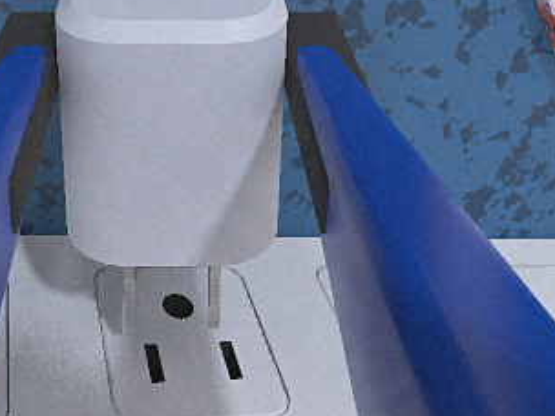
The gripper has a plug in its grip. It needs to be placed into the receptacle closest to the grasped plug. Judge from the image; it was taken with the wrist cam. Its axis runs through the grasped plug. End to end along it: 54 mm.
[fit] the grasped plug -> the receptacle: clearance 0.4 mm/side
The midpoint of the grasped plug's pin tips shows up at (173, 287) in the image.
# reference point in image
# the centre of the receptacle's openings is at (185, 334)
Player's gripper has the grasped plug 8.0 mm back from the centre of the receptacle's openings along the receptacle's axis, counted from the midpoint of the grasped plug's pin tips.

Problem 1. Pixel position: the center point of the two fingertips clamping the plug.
(172, 31)
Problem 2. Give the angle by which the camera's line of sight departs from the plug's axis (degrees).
45°
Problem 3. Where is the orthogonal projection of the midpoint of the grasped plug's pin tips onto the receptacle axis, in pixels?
(195, 294)
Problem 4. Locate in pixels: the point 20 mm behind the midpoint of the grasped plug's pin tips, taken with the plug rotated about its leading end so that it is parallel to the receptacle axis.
(197, 182)
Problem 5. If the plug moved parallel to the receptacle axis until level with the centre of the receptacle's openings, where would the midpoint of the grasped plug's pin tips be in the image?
(163, 327)
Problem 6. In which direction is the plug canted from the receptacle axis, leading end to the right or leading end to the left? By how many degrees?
Right, 10°
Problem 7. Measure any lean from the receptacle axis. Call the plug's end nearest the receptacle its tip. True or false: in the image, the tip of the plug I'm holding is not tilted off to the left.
True
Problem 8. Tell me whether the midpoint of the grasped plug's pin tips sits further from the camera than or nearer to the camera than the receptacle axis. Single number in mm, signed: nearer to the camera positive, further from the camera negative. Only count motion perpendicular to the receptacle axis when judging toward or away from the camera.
-0.1
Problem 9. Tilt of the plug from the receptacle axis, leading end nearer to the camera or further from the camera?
Further
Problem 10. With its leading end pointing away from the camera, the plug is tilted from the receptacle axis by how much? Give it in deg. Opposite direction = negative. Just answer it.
5
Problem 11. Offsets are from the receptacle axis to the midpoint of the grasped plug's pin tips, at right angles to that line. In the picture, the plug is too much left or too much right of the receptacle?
Too much left
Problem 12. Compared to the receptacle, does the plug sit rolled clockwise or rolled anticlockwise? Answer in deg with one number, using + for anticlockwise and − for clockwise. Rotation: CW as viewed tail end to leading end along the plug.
-13
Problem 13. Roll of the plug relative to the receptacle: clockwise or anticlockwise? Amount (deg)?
Clockwise, 13°
